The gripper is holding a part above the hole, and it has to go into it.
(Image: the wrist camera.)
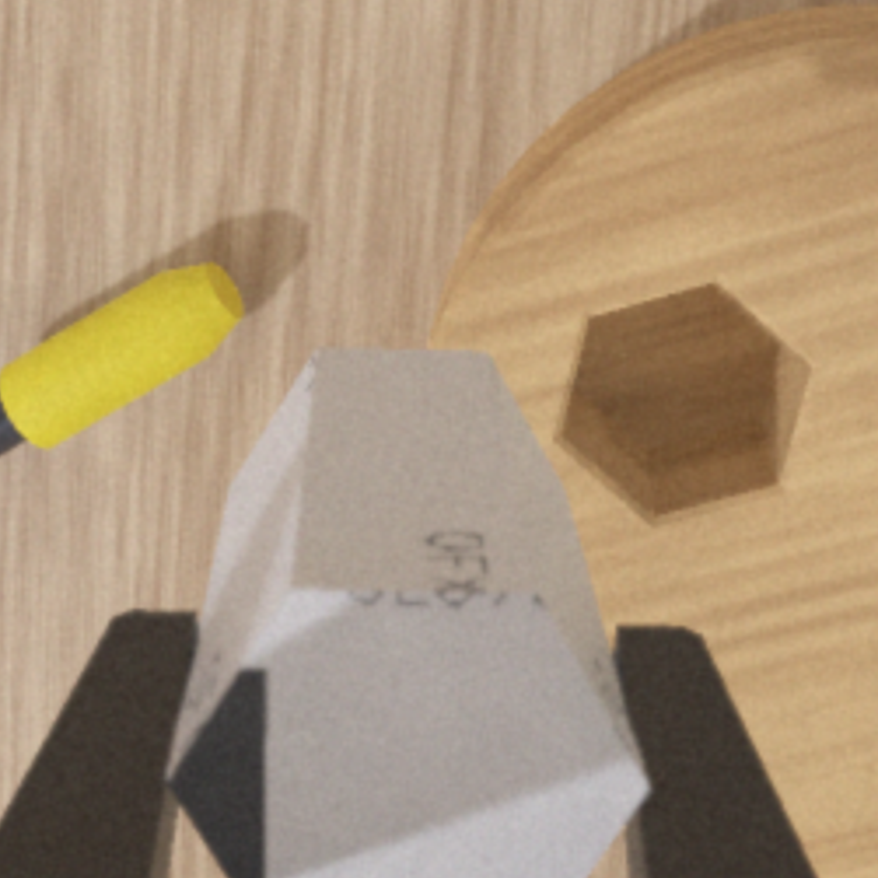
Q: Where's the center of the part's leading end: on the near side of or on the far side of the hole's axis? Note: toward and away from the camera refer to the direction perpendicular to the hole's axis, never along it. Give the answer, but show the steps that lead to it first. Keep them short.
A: Tip at (398, 488), hole at (685, 404)
Gap along the axis ≈ 55.8 mm
Pushed straight in, it lands at (439, 298)
Its miss has a component of 104.5 px to the near side
Scale that way ≈ 7.24 px/mm
Offset = 104.5 / 7.24 = 14.4 mm
=> near side
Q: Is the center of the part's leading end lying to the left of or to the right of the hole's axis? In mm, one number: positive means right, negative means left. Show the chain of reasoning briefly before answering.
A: Tip at (398, 488), hole at (685, 404)
Gap along the axis ≈ 55.8 mm
Pushed straight in, it lands at (439, 298)
Its miss has a component of 245.7 px left
Scale that way ≈ 7.72 px/mm
Offset = 245.7 / 7.72 = 31.8 mm
=> -31.8
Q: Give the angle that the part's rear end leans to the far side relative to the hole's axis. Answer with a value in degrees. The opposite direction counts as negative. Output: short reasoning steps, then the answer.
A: If it were straight, the part would be seen about 26° from end-on
It's seen about 23° from end-on
Its rear end leans 26 - 23 = 3° to the near side, so its tip points to the far side
=> -3
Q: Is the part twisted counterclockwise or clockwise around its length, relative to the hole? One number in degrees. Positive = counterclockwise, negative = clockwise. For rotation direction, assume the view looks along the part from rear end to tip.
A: -20
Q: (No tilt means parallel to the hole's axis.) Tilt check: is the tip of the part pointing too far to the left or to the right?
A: left
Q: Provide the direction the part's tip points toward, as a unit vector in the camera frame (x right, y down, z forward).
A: [-0.02, -0.20, 0.98]
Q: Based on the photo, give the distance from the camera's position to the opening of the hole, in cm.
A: 22.0 cm
